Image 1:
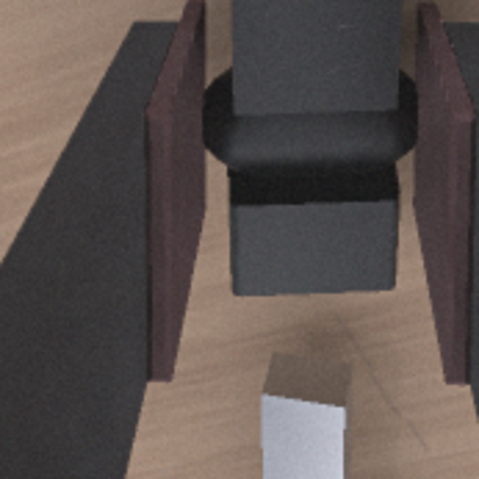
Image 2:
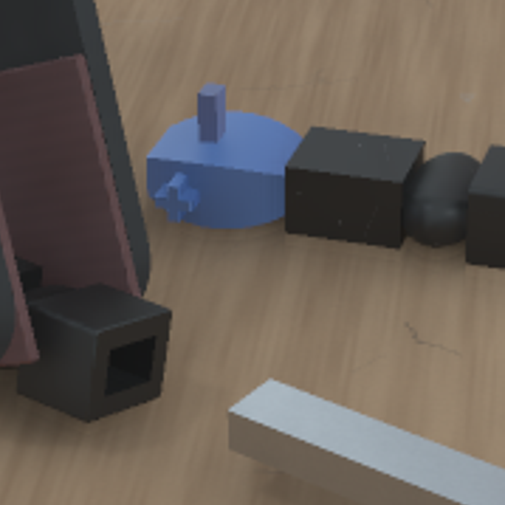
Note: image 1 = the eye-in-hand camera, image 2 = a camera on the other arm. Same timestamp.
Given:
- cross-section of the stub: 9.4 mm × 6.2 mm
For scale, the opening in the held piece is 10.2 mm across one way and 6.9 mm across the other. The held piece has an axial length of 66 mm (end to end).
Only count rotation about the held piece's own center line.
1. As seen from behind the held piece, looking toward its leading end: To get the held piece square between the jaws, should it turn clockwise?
yes

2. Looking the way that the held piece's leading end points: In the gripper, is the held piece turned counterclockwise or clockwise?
counterclockwise

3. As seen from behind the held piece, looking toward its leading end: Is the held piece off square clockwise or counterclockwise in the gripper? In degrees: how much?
counterclockwise, 3.8°

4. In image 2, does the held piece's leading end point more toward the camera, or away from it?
toward
